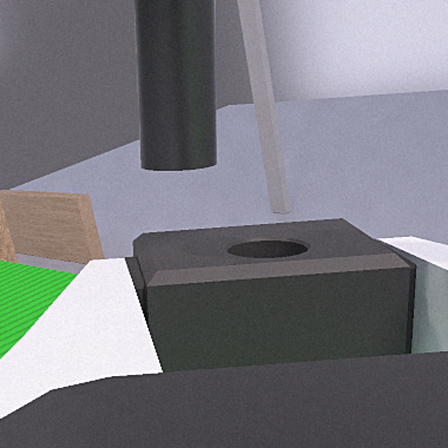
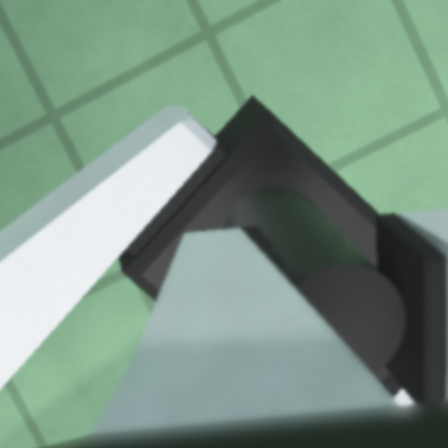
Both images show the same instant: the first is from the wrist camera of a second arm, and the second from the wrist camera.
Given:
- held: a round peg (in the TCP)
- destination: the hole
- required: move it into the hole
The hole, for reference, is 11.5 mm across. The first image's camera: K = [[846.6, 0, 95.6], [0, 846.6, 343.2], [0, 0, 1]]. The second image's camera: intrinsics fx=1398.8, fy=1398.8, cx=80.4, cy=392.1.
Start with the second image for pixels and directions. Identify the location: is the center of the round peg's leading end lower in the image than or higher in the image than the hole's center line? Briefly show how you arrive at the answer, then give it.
Leading end at [273, 234], hole at [285, 312]
Gap along the axis ≈ 11.7 mm
Pushed straight in, it lands at [256, 212]
Its miss has a component of 101.3 px up in the image
Scale that way ≈ 7.92 px/mm
Offset = 101.3 / 7.92 = 12.8 mm
So: higher
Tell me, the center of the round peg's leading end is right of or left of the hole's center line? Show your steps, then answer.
Leading end at [273, 234], hole at [285, 312]
Gap along the axis ≈ 11.7 mm
Pushed straight in, it lands at [256, 212]
Its miss has a component of 33.7 px left
Scale that way ≈ 8.09 px/mm
Offset = 33.7 / 8.09 = 4.2 mm
So: left
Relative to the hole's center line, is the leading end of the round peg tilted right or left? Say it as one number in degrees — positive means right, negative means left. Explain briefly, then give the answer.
Leading end at [273, 234]
30 mm back along its center line: [330, 308]
If it were straight, that would be at [327, 308]
The difference has a component of 2.6 px right
At about 10.65 px/mm, that's 2.6 / 10.65 = 0.2 mm
Its tail end leans asin(0.2 / 30) = 0° that way
So: 0
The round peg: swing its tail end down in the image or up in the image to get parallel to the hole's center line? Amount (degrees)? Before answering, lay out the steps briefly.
Leading end at [273, 234]
30 mm back along its center line: [330, 308]
If it were straight, that would be at [327, 308]
The difference has a component of 0.3 px up in the image
At about 10.33 px/mm, that's 0.3 / 10.33 = 0.0 mm
Its tail end leans asin(0.0 / 30) = 0° that way
So: 0°
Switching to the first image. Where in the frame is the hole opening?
[267, 247]
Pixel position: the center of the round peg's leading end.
[178, 165]
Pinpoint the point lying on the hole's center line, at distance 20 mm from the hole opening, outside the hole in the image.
[267, 104]
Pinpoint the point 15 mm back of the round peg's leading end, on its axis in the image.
[175, 58]
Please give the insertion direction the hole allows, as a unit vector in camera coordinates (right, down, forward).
[0.07, 0.94, 0.35]
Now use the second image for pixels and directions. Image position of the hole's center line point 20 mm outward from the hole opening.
[317, 364]
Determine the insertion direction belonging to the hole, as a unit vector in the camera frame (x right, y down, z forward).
[-0.04, -0.34, 0.94]
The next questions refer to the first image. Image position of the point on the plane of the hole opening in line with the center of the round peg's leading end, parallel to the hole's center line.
[181, 242]
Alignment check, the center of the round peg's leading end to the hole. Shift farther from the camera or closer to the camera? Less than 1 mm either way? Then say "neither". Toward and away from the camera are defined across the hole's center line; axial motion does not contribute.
closer
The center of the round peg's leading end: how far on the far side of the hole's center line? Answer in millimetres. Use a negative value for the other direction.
4.7
